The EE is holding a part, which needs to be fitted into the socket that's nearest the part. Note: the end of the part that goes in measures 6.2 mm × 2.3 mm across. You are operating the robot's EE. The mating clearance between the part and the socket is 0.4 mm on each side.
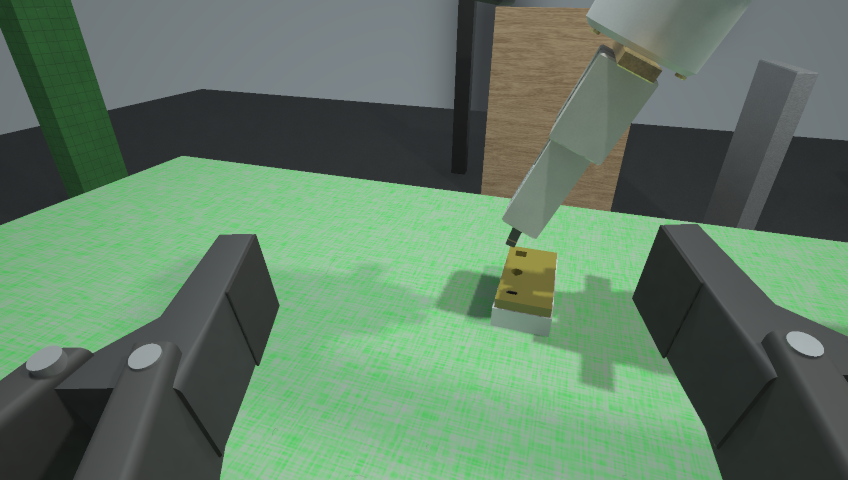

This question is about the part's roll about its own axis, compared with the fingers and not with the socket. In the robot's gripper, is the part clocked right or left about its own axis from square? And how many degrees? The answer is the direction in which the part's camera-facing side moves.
Hard to tell from this view: probably between 12° left and 32° right. I'd look again from closer, or from another side.
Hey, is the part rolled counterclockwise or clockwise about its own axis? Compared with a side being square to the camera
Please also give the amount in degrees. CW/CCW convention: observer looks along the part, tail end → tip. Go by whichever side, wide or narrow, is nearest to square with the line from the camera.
Hard to tell from this view: probably between 17° clockwise and 27° counterclockwise. A closer look or another angle would help.
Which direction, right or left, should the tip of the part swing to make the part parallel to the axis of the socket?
Right
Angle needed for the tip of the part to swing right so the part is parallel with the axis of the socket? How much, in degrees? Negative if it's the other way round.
15
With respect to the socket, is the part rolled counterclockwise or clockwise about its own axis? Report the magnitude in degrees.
Hard to tell from this view: somewhere between 34° clockwise and 10° counterclockwise. I'd look again from closer, or from another side.
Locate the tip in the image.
x=510, y=245
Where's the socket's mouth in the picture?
x=511, y=292
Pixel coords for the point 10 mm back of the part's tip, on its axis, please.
x=515, y=232
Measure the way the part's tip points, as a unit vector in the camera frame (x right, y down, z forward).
[-0.26, 0.80, 0.54]
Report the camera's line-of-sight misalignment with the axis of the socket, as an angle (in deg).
55
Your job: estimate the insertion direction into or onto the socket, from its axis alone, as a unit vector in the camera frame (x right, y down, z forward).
[-0.01, 0.88, 0.48]
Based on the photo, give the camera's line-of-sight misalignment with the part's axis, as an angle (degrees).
61
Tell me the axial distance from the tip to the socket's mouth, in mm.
35.4
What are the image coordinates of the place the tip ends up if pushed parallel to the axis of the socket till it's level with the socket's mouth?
x=504, y=291
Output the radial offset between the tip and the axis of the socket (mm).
4.9
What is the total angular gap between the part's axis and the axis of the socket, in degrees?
15
